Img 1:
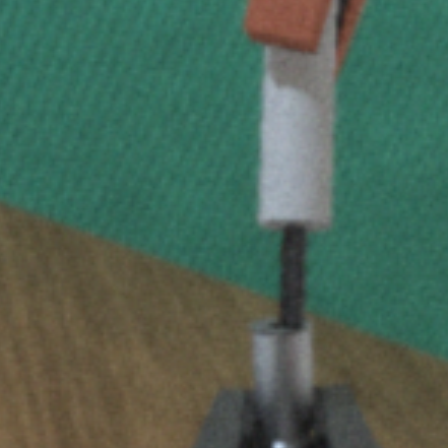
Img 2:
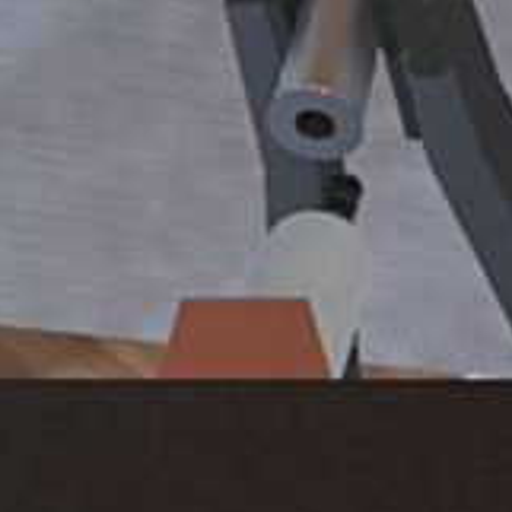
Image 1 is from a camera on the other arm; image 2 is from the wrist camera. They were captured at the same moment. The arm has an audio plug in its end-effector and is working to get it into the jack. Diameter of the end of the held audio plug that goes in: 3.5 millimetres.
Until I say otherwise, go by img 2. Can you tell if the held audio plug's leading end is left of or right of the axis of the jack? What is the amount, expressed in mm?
Right, 4.0 mm
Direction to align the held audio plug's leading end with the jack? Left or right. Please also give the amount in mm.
Left, 4.0 mm
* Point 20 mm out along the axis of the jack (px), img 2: [270, 296]
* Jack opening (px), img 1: [281, 325]
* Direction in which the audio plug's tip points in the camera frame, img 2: [0.22, -0.45, 0.87]
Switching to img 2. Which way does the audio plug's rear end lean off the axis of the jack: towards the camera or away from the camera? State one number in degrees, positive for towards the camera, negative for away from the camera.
20
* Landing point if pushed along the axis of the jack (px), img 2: [347, 178]
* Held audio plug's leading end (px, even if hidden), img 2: [345, 186]
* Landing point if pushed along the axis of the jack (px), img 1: [291, 337]
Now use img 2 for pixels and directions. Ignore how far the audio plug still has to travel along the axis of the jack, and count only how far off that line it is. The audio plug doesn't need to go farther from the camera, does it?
No, it doesn't.
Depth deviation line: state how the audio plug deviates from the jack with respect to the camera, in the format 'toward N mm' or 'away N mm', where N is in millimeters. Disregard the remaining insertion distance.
away 5.8 mm
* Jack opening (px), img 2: [315, 124]
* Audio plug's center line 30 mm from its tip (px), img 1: [298, 108]
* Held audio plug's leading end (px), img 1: [291, 329]
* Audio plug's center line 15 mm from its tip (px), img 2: [315, 267]
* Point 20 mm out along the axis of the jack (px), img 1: [274, 180]
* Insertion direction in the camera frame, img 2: [0.21, -0.73, 0.65]
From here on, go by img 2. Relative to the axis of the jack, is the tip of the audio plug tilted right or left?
Right
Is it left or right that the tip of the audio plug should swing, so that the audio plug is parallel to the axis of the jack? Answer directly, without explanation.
Left
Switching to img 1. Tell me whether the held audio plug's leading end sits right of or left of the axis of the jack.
Right
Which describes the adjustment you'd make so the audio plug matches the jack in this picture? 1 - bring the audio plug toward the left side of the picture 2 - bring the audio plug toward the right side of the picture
1
